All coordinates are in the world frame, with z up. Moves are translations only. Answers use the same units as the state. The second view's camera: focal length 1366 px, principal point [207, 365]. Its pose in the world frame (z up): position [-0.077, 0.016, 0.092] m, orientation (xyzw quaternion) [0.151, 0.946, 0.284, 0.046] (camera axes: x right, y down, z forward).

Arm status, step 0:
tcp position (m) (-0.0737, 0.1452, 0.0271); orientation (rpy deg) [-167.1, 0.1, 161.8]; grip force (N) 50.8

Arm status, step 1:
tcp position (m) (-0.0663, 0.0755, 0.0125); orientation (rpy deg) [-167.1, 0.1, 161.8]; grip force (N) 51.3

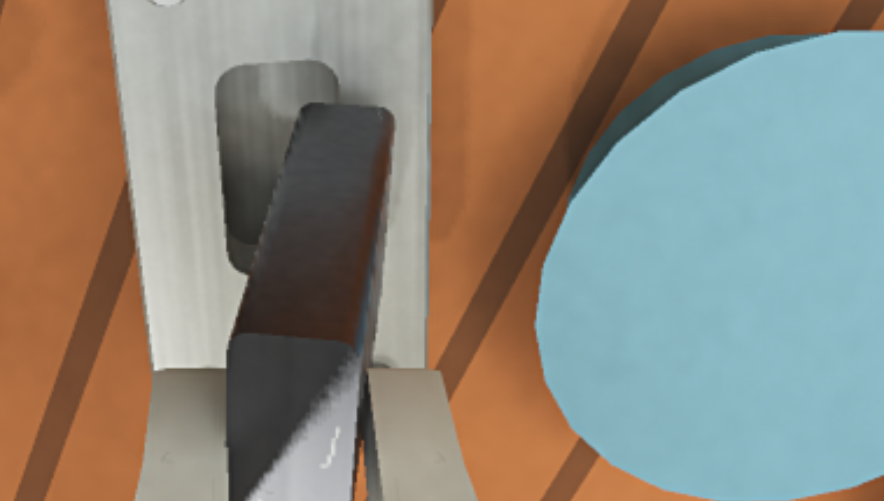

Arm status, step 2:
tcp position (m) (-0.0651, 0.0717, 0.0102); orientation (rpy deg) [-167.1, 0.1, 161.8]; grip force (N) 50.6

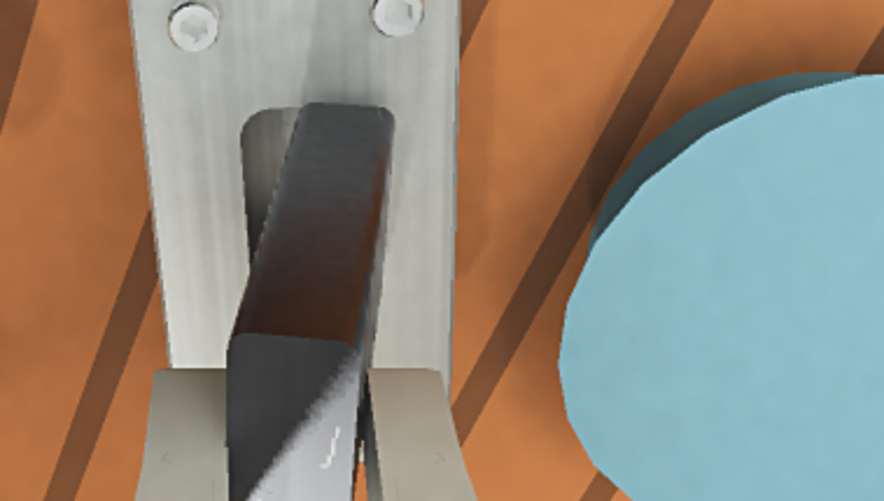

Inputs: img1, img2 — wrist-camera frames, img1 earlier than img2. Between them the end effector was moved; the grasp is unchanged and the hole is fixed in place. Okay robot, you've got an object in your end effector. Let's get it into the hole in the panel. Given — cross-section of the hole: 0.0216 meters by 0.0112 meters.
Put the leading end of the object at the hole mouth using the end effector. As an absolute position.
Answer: (-0.0616, 0.0730, 0.0081)
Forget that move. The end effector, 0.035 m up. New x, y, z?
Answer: (-0.0651, 0.0717, 0.0452)
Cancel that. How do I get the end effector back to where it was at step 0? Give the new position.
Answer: (-0.0737, 0.1452, 0.0271)
